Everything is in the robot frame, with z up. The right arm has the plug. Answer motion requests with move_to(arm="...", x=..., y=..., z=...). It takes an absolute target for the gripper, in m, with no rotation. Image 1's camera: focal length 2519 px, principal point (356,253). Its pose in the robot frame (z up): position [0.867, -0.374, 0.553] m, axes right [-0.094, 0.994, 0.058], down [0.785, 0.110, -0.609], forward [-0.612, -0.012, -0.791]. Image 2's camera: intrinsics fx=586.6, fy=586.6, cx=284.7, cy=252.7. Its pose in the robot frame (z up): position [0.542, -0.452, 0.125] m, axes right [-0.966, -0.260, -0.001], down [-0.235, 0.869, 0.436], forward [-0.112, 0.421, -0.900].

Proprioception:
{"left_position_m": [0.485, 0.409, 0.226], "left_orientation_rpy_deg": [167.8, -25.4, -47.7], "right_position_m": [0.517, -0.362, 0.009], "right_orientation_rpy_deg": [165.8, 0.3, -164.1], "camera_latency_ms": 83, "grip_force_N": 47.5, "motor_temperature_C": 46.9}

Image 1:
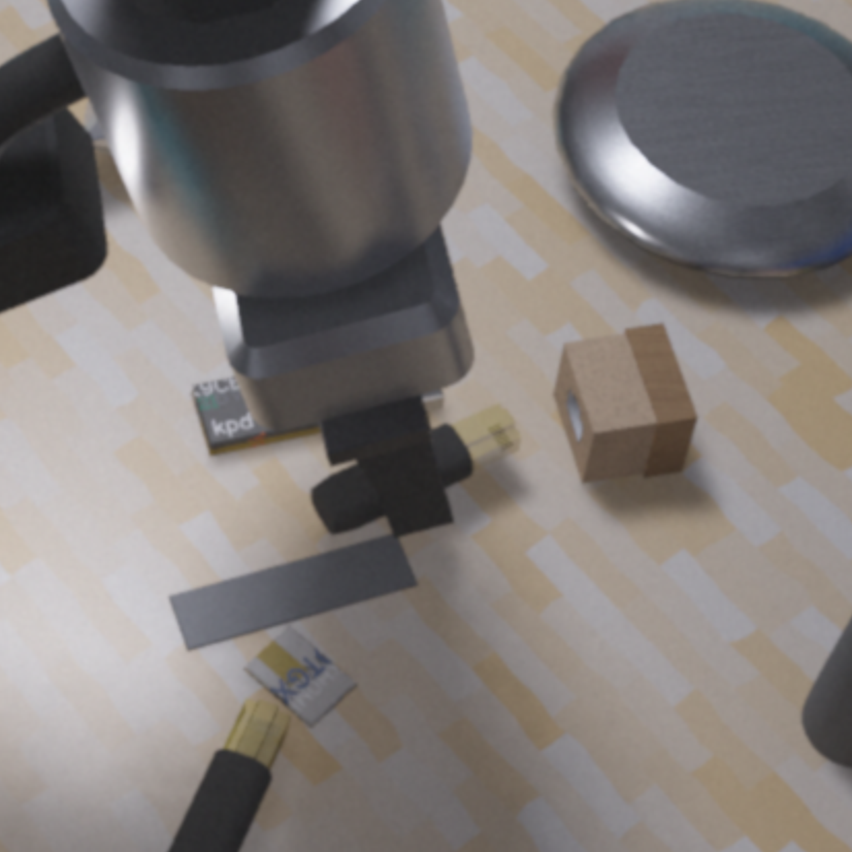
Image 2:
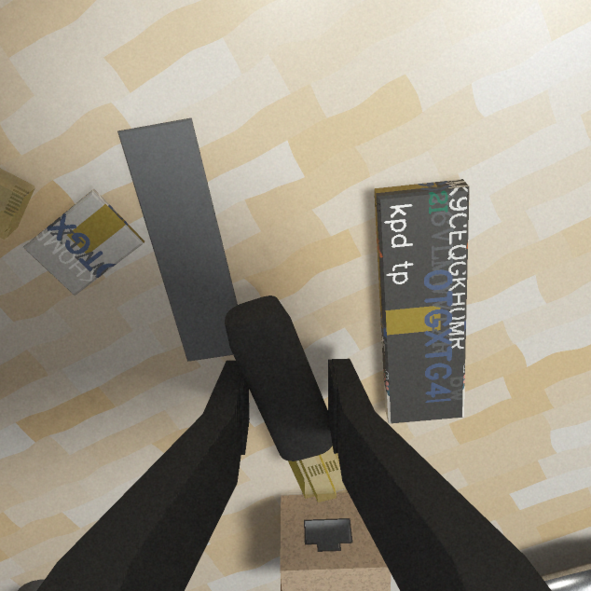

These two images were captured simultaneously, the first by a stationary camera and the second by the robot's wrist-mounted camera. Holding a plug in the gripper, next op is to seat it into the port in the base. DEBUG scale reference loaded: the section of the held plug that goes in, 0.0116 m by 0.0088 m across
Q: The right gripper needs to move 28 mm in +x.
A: move_to(arm="right", x=0.545, y=-0.362, z=0.009)
